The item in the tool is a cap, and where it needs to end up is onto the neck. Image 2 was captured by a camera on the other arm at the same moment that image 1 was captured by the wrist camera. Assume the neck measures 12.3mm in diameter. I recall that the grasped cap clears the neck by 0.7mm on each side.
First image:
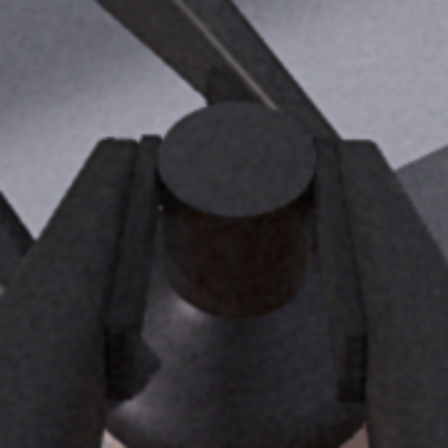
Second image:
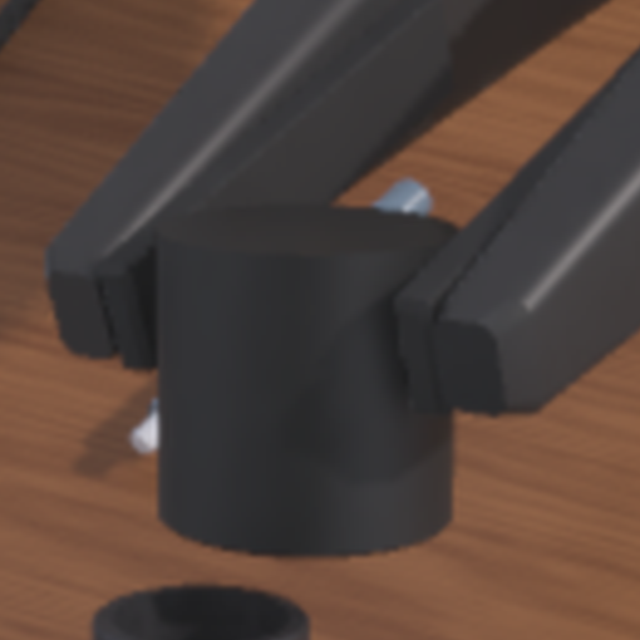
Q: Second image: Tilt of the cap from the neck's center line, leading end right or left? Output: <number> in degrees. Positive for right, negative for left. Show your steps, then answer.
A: Leading end at [304, 516]
10 mm back along its center line: [306, 352]
If it were straight, that would be at [305, 352]
The difference has a component of 1.0 px right
At about 17.15 px/mm, that's 1.0 / 17.15 = 0.1 mm
Its back end leans asin(0.1 / 10) = 1° that way, so its leading end points left
Answer: -1
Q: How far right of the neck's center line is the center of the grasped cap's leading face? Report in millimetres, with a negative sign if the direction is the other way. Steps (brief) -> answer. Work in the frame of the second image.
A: Leading end at [304, 516], neck at [200, 616]
Gap along the axis ≈ 2.8 mm
Pushed straight on, it lands at [304, 561]
Its miss has a component of 103.1 px right
Scale that way ≈ 17.31 px/mm
Offset = 103.1 / 17.31 = 6.0 mm
Answer: +6.0
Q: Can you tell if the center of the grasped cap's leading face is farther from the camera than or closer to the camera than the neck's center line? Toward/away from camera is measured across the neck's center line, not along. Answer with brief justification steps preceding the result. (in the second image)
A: The second image: leading end at [304, 516], neck at [200, 616]
The first image: leading end at [236, 259], neck at [232, 201]
Let g be the gap along the axis, d the offset away from the second image's camera, and s the offset to the right in the second image
s ≈ 6.0 mm
In the second image it looks 5.9 mm out along the axis: 0.95 g + 0.32 d - 0.01 s = 5.9
In the first image it looks -6.8 mm out along the axis: 0.68 g - 0.62 d - 0.4 s = -6.8
Solving: g = 2.8 mm, d = 10.2 mm
Answer: farther
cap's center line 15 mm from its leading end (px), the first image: [236, 170]
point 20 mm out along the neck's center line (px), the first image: [232, 84]
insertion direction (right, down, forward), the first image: [0.00, 0.81, 0.59]
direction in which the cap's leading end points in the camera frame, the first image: [0.01, 0.81, 0.59]
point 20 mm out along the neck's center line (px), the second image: [199, 262]
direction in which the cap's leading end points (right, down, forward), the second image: [0.01, 0.96, 0.26]
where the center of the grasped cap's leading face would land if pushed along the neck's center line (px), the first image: [236, 275]
